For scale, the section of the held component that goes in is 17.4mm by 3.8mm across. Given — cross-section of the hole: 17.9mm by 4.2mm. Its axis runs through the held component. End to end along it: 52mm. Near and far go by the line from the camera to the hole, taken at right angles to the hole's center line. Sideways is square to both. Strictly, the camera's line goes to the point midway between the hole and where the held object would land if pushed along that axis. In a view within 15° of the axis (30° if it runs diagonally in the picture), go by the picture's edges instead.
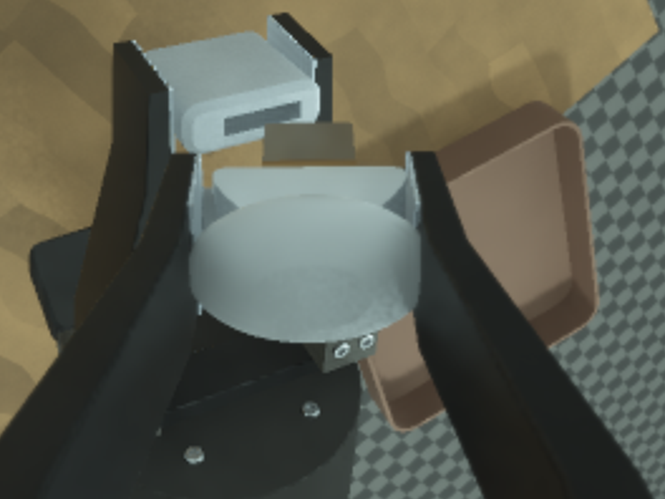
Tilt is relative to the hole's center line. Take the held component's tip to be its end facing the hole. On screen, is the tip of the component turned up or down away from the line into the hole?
up
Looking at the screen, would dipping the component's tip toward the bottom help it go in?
Yes
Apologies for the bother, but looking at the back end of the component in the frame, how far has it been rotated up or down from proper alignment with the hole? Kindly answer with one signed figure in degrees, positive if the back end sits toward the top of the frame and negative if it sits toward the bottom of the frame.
-22°
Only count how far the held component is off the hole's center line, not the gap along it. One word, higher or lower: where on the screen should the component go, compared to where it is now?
lower
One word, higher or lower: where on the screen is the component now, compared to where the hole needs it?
higher
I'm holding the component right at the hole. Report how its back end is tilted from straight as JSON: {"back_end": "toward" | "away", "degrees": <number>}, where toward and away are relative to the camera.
{"back_end": "toward", "degrees": 17}
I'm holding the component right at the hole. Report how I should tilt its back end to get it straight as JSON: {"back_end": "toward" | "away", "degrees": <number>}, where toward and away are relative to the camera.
{"back_end": "away", "degrees": 17}
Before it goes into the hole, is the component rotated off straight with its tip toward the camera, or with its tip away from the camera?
It's rotated with its tip away from the camera.
